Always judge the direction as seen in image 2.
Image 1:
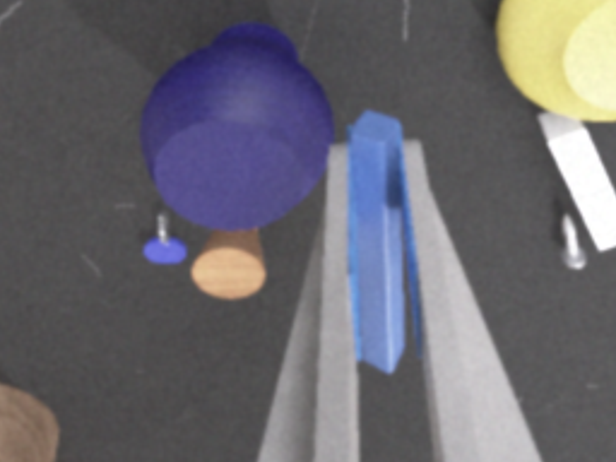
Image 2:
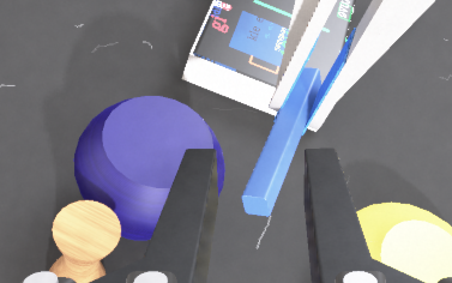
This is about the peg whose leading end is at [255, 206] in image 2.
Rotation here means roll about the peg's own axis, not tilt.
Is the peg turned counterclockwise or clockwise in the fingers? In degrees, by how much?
Counterclockwise, 29.1 degrees
